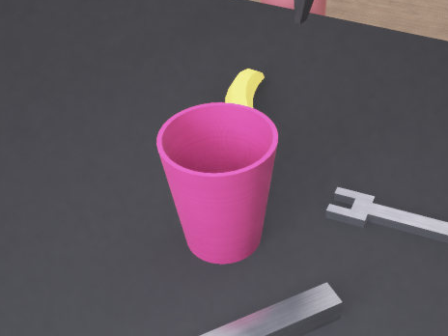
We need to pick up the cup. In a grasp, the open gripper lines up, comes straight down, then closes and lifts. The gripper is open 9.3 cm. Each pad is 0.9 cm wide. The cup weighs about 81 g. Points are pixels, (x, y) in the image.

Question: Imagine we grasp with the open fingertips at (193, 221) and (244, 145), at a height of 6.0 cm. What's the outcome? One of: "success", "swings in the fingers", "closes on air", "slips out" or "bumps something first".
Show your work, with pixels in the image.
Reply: Way in: clear.
The fingers overlap it by 4.1 cm from their tips.
Width at the pads: 8.6 cm
Once gripped, the pads press on it head-on.
Weight: about 81 g
Center of mass: (221, 192), 0.1 cm horizontally from the middle of where it's gripped
The pads can hold that.
Answer: success
